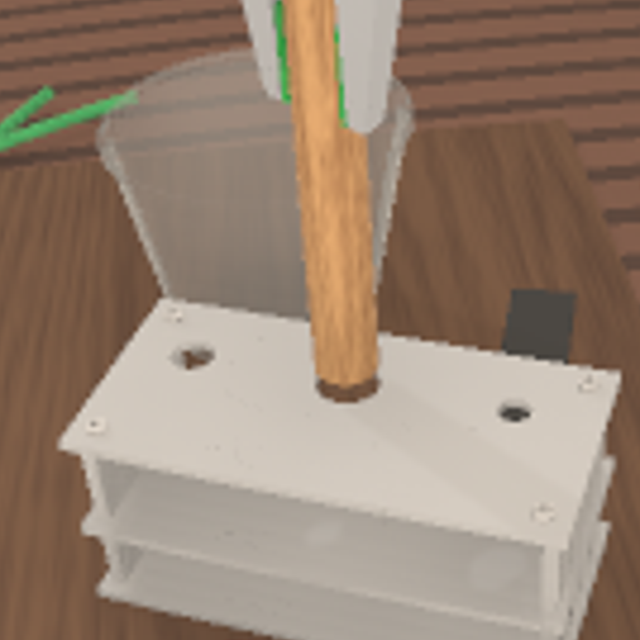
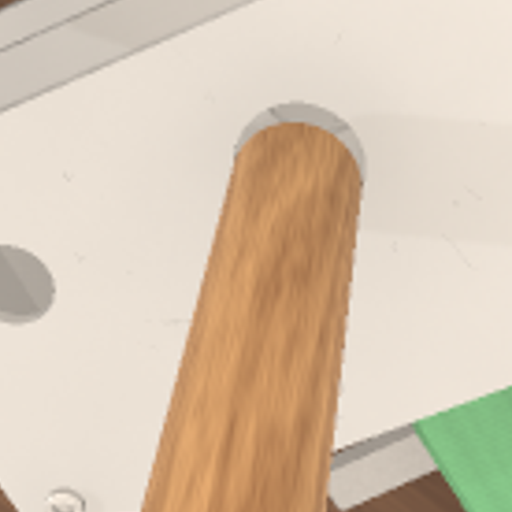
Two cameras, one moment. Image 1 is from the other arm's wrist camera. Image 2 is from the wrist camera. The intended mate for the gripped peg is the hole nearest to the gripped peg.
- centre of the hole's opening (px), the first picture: (348, 381)
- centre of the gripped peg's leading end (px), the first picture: (346, 364)
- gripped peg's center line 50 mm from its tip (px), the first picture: (330, 141)
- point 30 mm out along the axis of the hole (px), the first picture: (338, 255)
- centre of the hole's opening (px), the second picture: (300, 165)
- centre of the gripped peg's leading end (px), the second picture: (296, 184)
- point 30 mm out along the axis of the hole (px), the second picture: (272, 312)
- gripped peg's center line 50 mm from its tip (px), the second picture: (242, 473)
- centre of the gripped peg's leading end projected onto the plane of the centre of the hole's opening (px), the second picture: (300, 165)
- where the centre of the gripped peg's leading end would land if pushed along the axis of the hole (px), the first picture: (348, 381)
